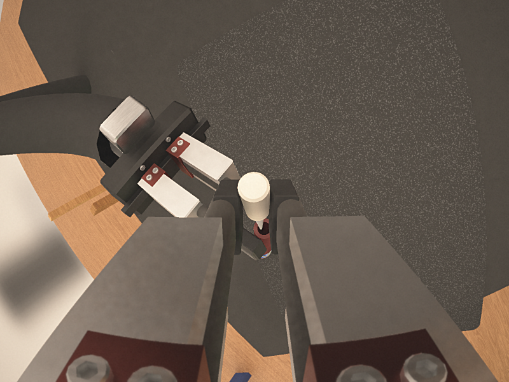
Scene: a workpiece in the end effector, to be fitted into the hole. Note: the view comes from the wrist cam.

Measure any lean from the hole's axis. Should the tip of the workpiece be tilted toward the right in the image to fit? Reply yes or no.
no
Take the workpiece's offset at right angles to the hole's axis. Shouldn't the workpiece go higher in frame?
Yes
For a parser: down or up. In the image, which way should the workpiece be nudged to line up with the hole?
up
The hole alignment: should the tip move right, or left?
right
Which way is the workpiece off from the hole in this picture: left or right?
left
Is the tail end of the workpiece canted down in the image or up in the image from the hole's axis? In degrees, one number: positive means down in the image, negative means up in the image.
2
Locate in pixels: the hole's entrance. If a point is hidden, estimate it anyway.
[264, 228]
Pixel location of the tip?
[261, 228]
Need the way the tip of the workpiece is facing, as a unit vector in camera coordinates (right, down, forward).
[0.05, 0.30, 0.95]
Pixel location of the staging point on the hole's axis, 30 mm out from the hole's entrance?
[264, 217]
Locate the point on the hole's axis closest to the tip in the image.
[264, 226]
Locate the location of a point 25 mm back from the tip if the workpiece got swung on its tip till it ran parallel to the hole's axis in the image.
[261, 219]
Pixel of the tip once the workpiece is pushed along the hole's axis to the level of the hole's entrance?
[261, 230]
